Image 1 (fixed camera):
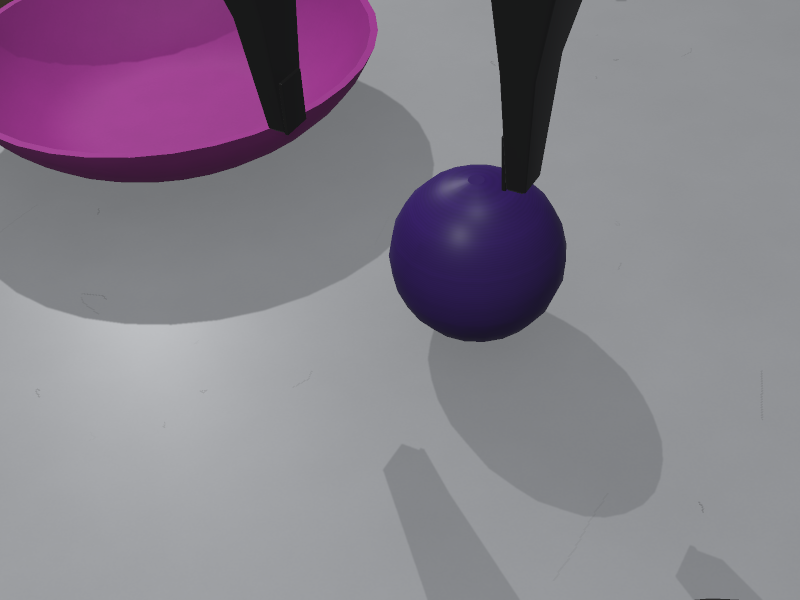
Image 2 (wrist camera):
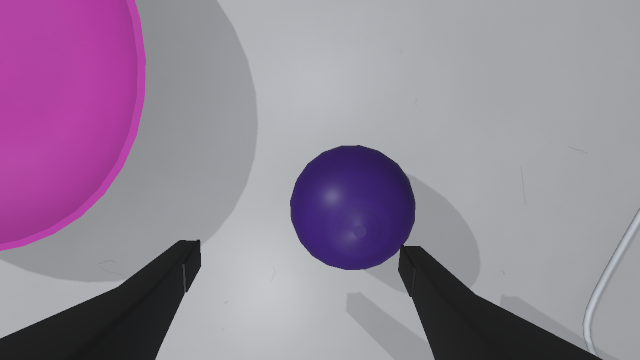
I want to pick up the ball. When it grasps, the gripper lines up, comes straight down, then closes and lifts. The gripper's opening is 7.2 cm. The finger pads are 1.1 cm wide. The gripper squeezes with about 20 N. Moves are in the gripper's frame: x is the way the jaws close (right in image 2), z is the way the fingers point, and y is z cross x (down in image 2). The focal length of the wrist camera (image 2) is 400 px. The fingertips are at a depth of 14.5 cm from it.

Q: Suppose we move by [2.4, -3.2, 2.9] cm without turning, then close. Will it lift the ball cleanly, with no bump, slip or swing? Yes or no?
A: No
